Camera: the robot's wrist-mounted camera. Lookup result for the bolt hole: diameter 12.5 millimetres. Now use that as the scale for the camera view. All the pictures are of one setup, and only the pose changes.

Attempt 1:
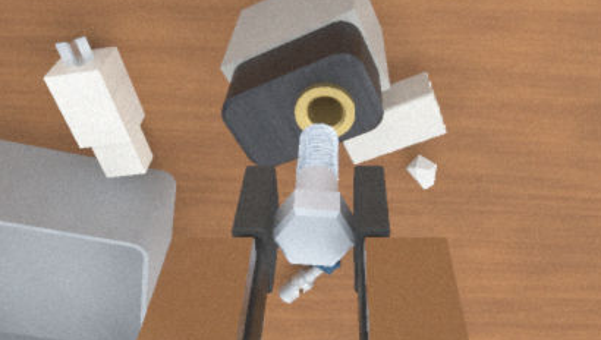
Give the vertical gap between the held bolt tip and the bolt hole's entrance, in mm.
20.4 mm

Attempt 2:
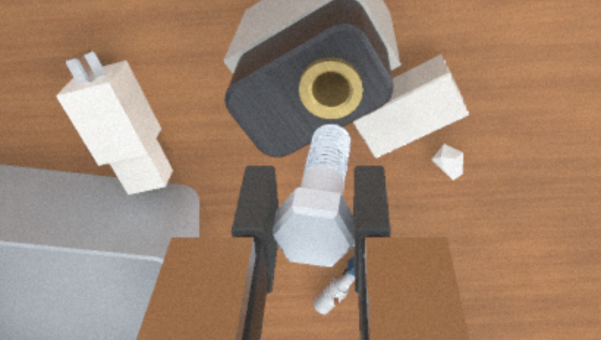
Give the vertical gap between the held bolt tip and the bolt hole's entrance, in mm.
16.6 mm

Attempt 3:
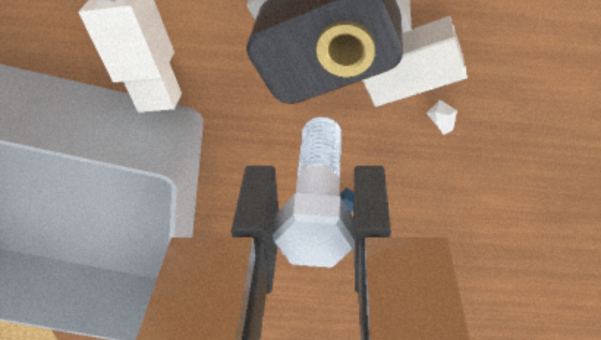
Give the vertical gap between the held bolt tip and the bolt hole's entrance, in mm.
40.5 mm

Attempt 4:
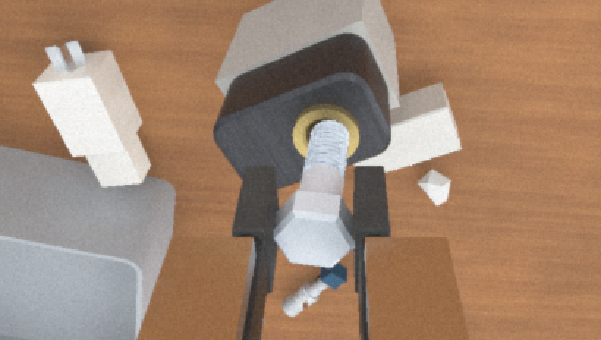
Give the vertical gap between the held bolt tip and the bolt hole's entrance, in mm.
0.5 mm

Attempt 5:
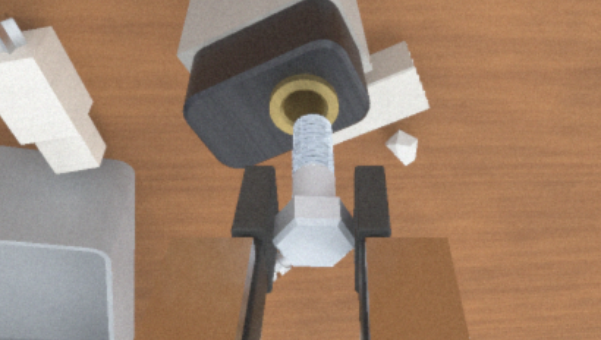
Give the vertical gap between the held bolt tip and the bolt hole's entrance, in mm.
1.1 mm

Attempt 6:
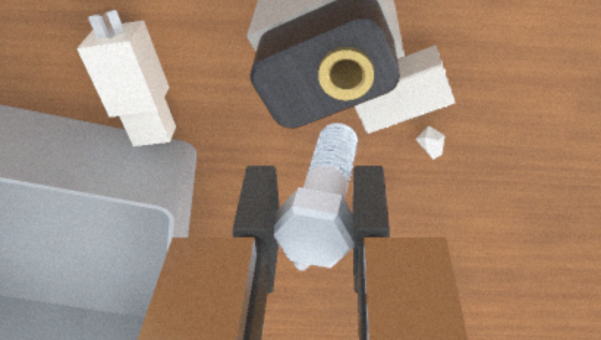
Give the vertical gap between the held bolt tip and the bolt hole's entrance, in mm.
43.3 mm

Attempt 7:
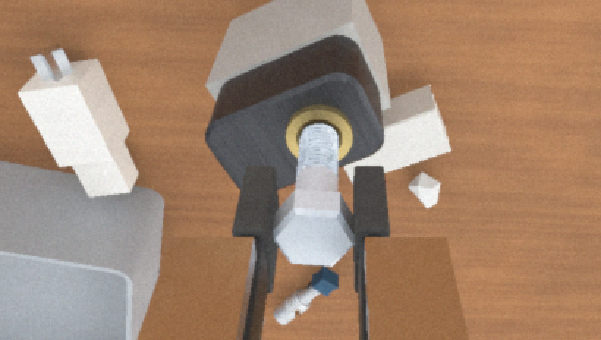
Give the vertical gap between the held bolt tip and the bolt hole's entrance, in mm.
0.1 mm

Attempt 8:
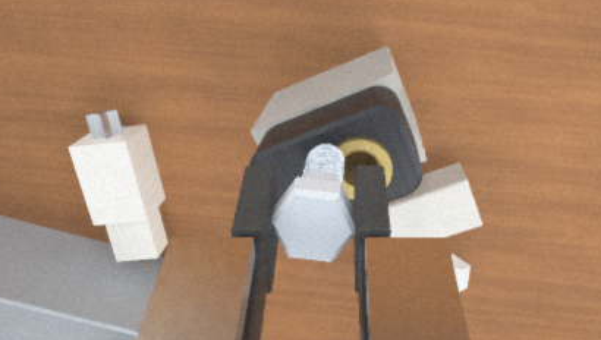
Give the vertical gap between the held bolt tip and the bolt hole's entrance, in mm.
0.2 mm
